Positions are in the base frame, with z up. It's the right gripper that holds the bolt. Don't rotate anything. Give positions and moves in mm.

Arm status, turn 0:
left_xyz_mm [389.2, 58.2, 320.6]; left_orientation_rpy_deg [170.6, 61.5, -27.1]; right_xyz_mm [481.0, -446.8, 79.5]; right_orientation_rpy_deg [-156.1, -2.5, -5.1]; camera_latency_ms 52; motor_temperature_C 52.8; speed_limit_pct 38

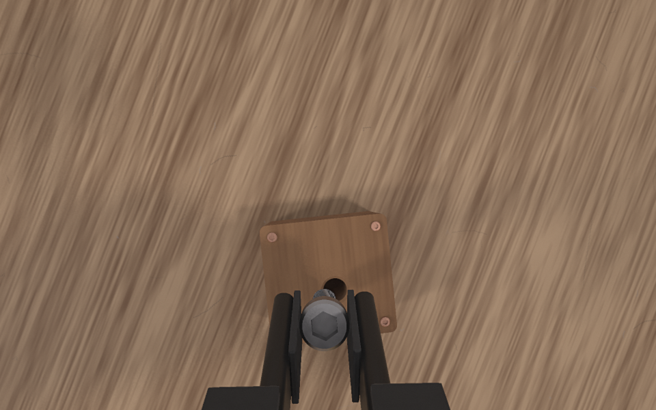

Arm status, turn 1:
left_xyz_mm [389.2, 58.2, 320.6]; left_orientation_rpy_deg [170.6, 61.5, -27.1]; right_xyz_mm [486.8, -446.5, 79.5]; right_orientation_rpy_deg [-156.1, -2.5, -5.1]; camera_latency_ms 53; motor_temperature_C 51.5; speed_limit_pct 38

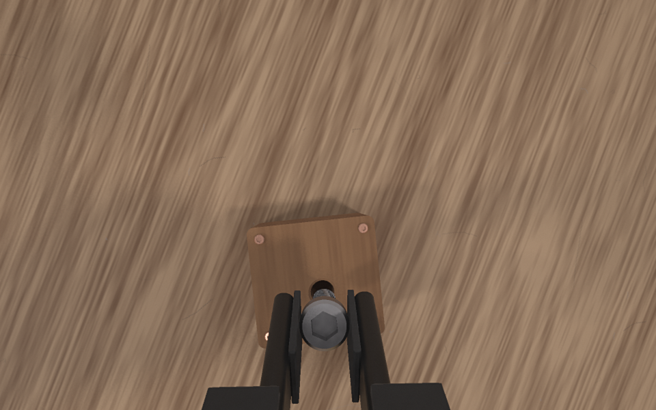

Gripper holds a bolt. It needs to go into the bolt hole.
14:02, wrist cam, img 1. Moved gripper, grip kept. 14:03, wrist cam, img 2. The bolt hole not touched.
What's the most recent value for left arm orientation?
[170.6, 61.5, -27.1]
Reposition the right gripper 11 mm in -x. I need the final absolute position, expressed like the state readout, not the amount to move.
[475.8, -446.5, 79.5]
